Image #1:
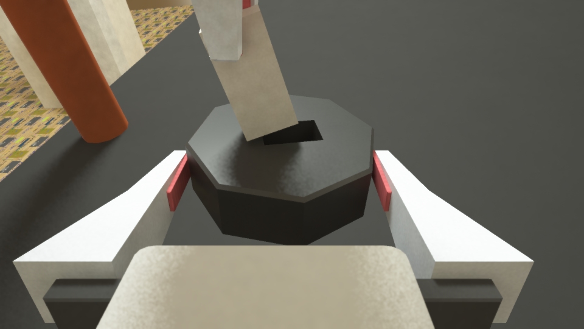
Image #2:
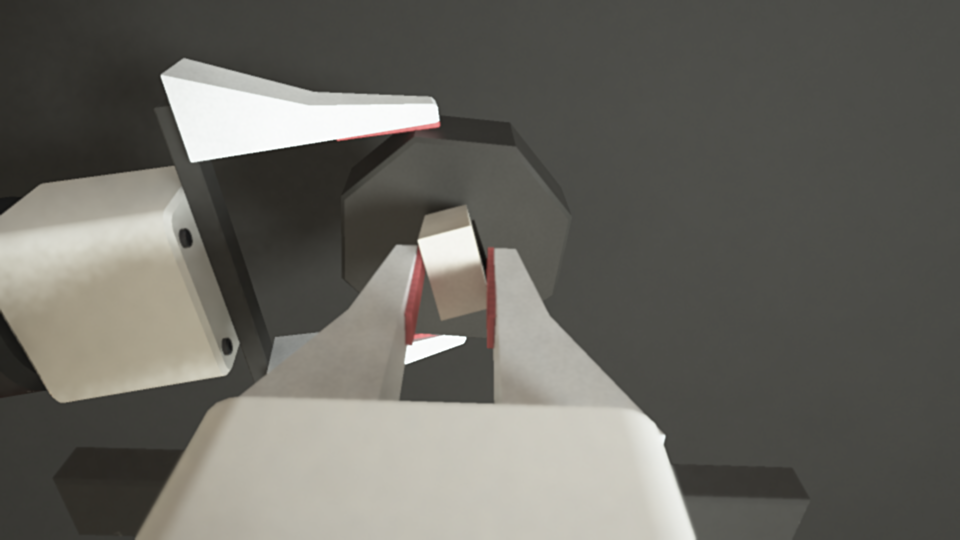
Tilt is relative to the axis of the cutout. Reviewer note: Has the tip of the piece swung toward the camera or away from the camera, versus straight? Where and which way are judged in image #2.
The tip has swung 19° away from the camera.
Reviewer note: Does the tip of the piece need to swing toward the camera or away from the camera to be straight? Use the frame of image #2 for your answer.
The tip needs to swing 19° toward the camera.
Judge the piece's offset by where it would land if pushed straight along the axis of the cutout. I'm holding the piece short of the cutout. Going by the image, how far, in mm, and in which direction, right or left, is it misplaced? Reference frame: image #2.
1.8 mm, left
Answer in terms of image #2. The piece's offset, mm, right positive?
-1.8 mm
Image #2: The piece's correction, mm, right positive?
1.8 mm
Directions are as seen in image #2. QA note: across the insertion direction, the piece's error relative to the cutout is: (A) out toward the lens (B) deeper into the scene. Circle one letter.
A
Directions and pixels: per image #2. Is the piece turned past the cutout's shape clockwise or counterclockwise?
clockwise
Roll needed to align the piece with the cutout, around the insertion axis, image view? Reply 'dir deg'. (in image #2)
ccw 2
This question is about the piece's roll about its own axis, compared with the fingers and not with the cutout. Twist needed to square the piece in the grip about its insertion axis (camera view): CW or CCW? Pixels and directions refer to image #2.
CW
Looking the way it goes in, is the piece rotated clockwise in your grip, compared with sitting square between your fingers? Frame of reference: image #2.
No
